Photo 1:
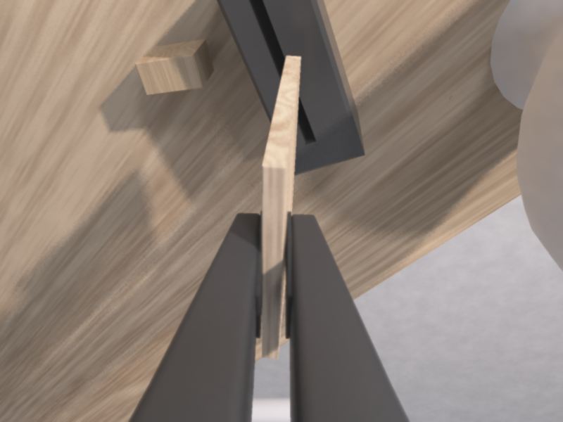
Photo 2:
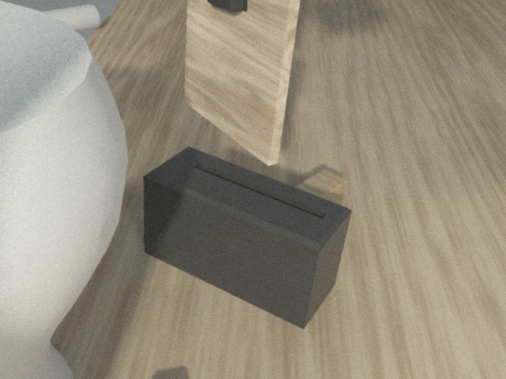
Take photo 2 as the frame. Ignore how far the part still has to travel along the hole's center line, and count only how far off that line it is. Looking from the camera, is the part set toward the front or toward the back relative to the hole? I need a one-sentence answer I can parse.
It is set toward the back.
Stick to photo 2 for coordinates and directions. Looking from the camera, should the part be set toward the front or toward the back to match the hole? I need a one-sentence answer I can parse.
It should be set toward the front.
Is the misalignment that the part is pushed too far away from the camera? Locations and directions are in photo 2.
Yes
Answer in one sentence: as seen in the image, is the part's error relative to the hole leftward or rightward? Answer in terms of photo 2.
Its error is leftward.
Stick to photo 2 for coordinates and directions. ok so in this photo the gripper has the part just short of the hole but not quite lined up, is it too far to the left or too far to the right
too far to the left
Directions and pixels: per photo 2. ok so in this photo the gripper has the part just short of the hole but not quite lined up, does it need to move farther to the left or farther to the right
farther to the right
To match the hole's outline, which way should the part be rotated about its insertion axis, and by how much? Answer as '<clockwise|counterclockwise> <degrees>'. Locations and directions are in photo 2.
counterclockwise 23
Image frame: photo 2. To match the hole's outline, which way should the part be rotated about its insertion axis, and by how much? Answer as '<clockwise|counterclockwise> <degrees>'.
counterclockwise 23
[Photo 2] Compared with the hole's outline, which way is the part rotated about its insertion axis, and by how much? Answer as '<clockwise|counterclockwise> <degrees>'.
clockwise 23
